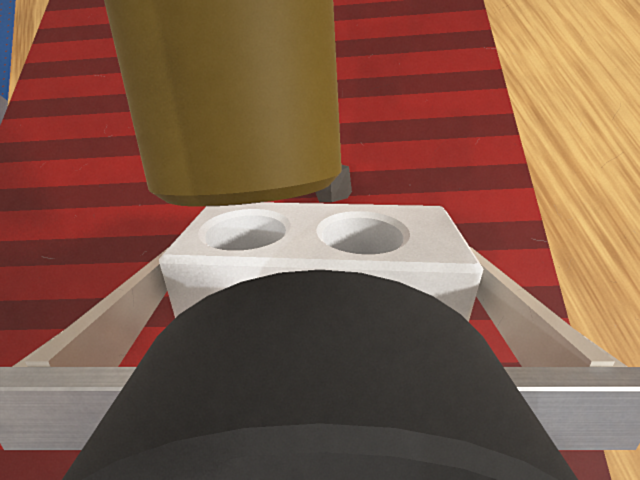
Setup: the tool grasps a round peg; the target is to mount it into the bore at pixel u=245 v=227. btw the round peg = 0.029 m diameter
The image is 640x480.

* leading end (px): (251, 188)
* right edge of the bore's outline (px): (285, 223)
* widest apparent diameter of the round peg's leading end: 165 px
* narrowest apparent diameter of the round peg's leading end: 25 px
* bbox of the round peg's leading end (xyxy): [165, 176, 330, 206]
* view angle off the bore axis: 64°
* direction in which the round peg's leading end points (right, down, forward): [0.07, 0.95, 0.32]
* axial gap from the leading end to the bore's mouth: 38.7 mm
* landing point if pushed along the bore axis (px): (270, 357)
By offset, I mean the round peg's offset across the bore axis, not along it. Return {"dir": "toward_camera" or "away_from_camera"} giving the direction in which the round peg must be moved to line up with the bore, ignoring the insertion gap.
{"dir": "away_from_camera"}
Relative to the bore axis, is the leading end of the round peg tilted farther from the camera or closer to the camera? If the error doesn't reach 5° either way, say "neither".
closer
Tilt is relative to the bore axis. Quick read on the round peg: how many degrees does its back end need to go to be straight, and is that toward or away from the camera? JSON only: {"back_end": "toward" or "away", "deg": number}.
{"back_end": "toward", "deg": 11}
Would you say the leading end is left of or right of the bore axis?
right
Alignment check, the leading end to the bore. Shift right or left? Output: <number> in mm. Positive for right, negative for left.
-2.3
